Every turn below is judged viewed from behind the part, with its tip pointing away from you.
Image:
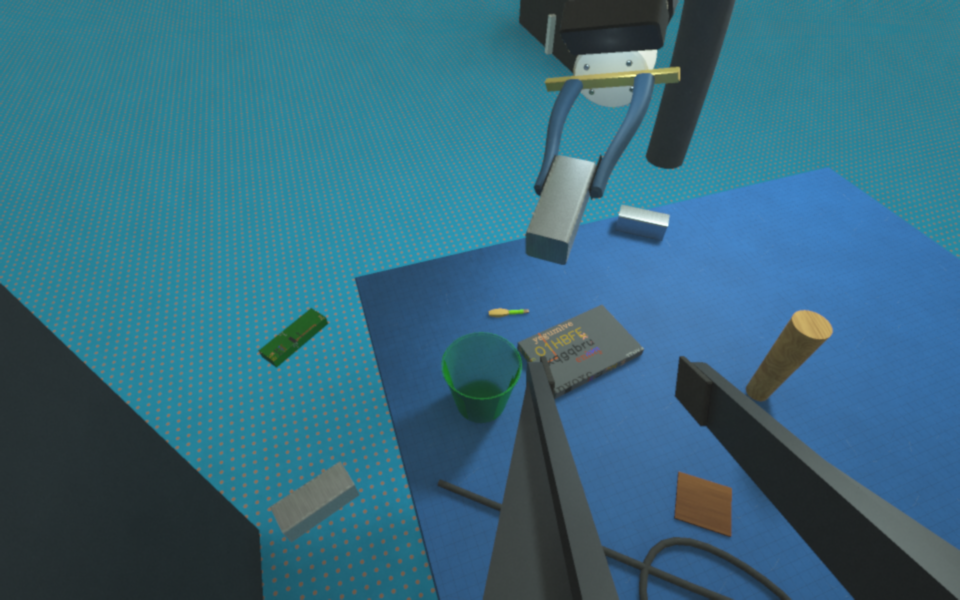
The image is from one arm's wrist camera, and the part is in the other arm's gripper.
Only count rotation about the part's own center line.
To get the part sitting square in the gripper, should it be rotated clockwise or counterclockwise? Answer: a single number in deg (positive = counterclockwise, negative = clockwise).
-17
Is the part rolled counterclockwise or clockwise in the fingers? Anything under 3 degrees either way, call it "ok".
counterclockwise
